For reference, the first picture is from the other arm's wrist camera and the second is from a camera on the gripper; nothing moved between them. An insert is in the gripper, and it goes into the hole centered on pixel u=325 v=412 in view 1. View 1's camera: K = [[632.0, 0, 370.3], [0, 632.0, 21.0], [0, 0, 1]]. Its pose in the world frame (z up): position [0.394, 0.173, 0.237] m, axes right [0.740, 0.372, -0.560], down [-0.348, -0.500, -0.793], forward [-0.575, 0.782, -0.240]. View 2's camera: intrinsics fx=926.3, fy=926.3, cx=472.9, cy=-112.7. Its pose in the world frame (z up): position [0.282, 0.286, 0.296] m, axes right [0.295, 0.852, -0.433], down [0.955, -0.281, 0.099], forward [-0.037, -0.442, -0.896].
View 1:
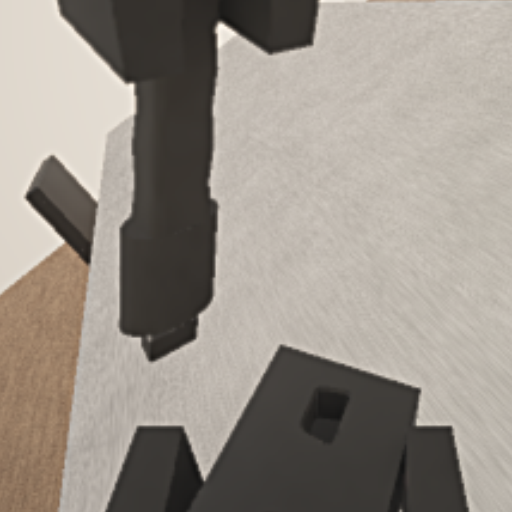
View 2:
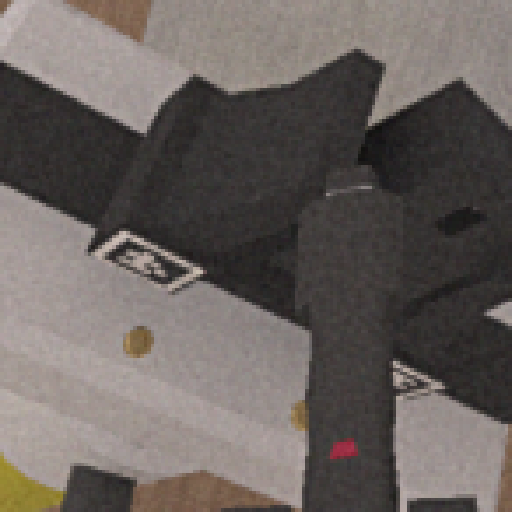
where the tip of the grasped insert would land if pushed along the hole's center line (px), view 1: (167, 371)
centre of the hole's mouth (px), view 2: (459, 223)
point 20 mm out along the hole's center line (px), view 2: (466, 355)
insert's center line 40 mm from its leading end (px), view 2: (351, 506)
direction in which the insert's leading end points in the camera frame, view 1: [-0.11, 0.96, 0.25]
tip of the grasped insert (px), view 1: (167, 342)
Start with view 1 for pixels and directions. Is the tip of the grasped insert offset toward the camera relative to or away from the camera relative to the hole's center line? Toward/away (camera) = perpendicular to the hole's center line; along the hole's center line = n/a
away
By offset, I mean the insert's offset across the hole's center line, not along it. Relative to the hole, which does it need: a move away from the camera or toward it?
toward
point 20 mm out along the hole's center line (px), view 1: (336, 289)
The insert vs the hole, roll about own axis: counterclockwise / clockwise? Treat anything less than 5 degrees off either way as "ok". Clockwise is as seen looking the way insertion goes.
clockwise
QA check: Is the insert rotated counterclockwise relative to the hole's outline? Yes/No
No
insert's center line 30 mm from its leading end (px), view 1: (173, 140)
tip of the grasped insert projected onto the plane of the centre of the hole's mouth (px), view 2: (353, 147)
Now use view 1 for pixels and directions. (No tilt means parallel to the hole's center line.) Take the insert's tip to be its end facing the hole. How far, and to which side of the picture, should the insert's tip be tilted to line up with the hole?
1.7° to the right
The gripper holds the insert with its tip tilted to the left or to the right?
The tip is tilted to the left.
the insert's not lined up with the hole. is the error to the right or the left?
to the left
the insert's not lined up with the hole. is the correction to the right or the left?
to the right
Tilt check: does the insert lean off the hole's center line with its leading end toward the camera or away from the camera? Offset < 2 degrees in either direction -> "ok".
toward
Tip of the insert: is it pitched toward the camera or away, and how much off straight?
Toward, 3.7°
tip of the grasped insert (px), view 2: (351, 177)
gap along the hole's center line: 5.1 mm
